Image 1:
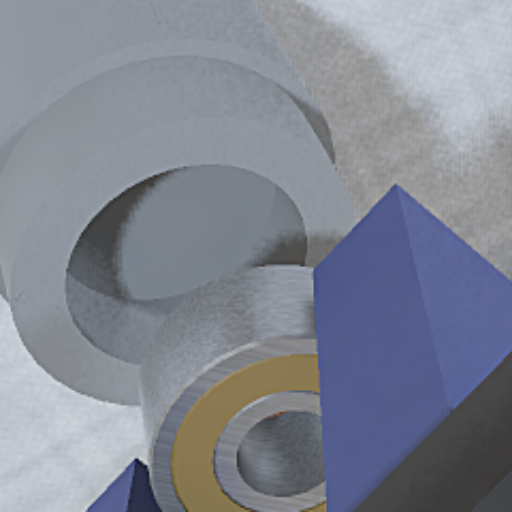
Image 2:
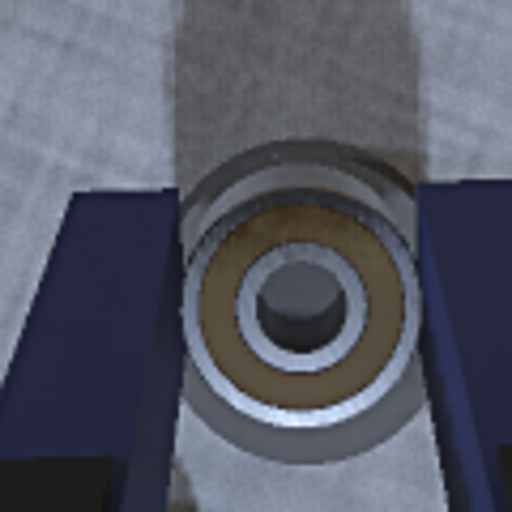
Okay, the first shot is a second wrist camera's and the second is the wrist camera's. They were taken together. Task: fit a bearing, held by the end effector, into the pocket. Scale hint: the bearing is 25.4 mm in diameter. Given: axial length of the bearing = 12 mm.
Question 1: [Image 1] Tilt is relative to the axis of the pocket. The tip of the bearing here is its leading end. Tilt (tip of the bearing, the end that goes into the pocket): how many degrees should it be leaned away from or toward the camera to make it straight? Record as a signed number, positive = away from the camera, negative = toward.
-8°
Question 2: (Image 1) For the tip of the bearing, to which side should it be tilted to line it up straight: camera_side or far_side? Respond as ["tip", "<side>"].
["tip", "camera_side"]
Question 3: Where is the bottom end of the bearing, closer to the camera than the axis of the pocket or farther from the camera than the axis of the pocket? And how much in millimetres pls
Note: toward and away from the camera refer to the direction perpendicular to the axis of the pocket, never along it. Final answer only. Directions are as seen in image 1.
Farther, 4 mm
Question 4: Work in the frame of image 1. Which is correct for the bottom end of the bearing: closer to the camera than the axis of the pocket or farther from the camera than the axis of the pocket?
Farther
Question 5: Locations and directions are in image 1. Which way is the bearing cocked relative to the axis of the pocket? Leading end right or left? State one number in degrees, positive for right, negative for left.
6
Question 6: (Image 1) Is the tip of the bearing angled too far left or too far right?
Too far right
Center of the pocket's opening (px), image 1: x=189, y=269
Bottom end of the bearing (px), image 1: x=268, y=377
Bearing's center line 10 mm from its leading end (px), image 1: x=286, y=442
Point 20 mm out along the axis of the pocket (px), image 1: x=242, y=399
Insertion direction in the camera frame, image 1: [-0.31, -0.47, 0.83]
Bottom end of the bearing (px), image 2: x=299, y=275
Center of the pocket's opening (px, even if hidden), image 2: x=306, y=306
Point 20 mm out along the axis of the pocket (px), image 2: x=307, y=330
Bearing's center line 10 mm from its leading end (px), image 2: x=301, y=302
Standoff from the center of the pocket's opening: 15 mm
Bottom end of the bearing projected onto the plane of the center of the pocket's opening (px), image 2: x=299, y=263
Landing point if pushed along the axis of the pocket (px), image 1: x=228, y=284
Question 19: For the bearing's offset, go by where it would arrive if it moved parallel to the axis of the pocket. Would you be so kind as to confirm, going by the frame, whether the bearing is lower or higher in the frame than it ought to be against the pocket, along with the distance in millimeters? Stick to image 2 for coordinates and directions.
Higher, 5 mm
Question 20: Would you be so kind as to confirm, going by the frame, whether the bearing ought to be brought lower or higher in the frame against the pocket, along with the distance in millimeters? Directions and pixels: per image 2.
Lower, 5 mm
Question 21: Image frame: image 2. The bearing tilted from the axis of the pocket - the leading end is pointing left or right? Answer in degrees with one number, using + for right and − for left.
-1
